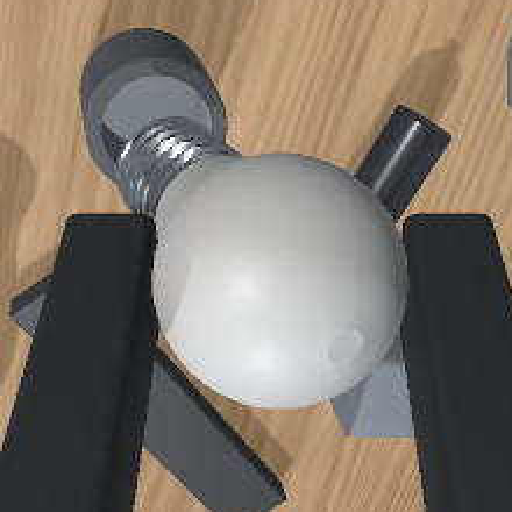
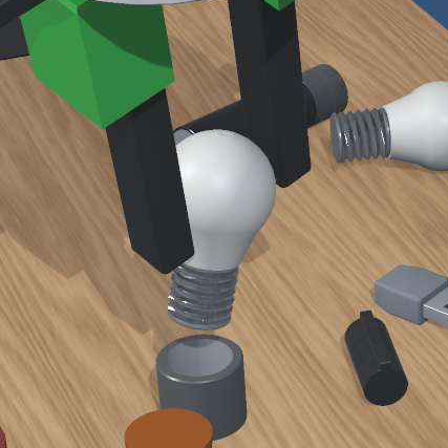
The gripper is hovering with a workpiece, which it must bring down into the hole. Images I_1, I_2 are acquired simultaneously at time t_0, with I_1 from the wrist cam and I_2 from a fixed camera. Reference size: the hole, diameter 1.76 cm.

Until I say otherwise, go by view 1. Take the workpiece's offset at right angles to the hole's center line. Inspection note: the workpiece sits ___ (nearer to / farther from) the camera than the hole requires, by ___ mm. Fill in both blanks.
Farther from, 1.2 mm
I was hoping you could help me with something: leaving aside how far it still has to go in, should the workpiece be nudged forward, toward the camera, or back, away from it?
forward
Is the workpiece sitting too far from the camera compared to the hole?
Yes
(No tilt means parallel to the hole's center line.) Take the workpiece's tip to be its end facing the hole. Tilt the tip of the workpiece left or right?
Right
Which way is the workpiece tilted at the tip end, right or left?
Left
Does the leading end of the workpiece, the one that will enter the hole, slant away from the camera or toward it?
toward
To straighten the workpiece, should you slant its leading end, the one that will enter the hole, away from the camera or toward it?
away
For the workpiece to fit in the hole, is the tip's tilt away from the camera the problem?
No
